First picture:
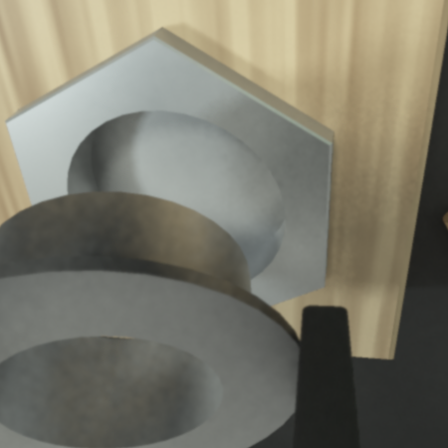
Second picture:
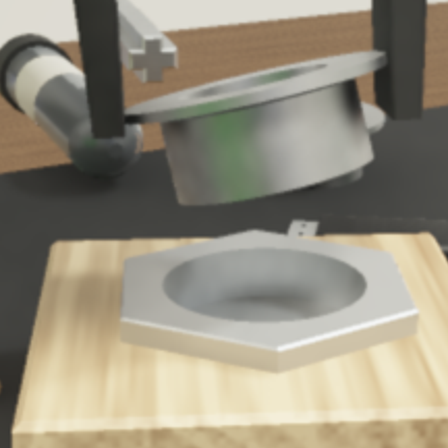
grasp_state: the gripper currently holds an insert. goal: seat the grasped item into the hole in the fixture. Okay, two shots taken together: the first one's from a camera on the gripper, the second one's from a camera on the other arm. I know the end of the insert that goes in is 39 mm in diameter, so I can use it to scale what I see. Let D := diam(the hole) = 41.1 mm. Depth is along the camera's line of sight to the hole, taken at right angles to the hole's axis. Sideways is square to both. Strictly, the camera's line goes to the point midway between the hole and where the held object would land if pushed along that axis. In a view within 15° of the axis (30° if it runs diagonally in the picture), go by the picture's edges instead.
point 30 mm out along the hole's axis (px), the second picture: [265, 138]
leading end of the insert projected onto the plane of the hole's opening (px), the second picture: [275, 285]
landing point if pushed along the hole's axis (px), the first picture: [165, 205]
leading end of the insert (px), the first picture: [123, 284]
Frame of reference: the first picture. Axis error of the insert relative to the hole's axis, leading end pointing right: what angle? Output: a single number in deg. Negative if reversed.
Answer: -16
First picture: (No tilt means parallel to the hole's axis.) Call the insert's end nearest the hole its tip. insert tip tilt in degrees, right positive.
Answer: -16
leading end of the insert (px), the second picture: [275, 178]
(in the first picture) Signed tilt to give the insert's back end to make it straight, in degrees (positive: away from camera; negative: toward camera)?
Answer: -3°
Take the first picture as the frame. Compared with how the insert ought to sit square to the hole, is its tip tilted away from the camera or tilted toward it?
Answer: Toward it
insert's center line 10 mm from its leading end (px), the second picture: [264, 128]
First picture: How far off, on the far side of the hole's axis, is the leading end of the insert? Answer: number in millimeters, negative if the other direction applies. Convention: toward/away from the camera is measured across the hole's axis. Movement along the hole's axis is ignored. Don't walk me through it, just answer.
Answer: 0
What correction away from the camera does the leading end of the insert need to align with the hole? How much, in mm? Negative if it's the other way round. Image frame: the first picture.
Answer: 0
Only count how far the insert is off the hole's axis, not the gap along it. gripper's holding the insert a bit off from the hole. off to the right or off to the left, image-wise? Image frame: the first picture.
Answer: to the left
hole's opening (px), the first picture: [177, 212]
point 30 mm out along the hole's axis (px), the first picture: [119, 328]
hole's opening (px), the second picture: [264, 282]
